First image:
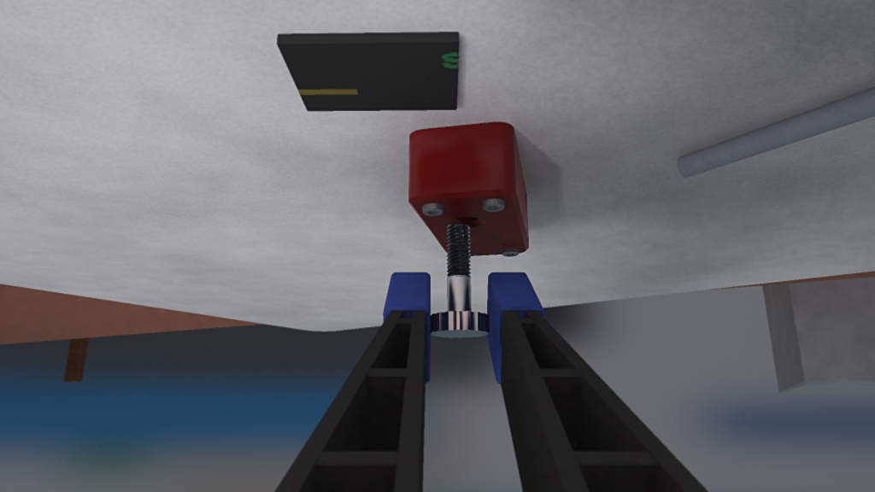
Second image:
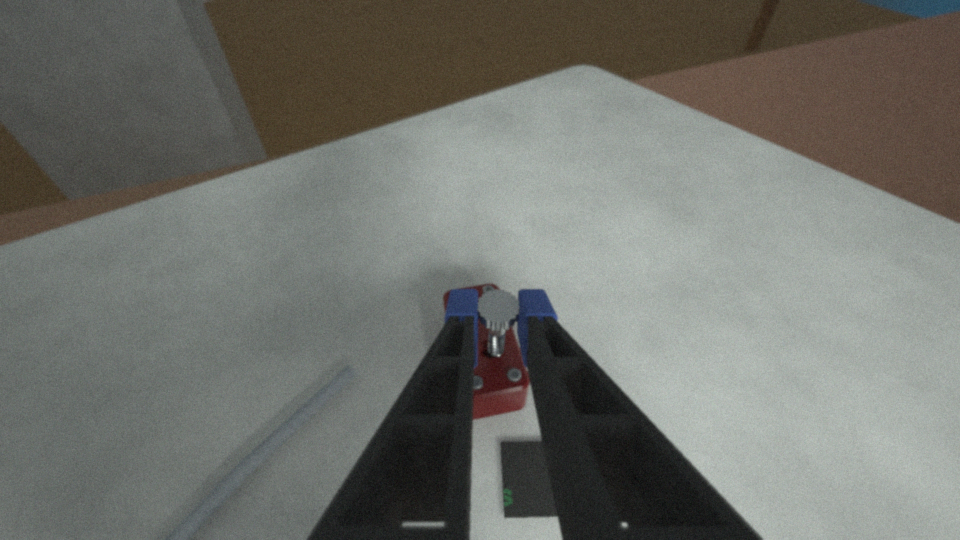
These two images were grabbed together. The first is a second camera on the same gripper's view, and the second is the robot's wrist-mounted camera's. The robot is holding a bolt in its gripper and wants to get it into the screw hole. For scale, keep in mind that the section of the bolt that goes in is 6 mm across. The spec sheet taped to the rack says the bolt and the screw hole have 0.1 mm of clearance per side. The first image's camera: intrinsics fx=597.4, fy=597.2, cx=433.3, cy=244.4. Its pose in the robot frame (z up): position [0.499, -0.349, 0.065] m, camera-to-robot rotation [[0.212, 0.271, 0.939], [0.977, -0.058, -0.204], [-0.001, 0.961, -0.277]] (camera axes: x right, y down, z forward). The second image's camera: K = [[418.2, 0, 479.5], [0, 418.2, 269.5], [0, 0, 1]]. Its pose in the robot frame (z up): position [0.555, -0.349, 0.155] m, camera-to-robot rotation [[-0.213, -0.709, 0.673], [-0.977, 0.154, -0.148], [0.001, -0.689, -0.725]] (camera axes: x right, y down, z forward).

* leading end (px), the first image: (458, 226)
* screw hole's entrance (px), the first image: (467, 222)
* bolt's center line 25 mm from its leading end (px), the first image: (459, 326)
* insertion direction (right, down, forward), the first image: [0.00, -0.96, 0.28]
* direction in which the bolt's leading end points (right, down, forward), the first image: [0.00, -0.96, 0.28]
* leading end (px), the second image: (496, 349)
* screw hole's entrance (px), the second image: (490, 348)
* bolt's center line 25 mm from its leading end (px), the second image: (498, 309)
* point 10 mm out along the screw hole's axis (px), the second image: (490, 333)
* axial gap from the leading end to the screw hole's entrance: 1.5 mm
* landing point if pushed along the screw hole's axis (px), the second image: (496, 352)
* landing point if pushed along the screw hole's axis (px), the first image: (458, 220)
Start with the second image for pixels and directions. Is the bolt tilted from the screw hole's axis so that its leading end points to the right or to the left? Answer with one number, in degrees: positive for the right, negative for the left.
0
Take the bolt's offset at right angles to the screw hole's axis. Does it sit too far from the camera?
No.
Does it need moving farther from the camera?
Yes.
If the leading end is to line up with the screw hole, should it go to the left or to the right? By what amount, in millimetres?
left, 2.4 mm
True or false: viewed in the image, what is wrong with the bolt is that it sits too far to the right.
True
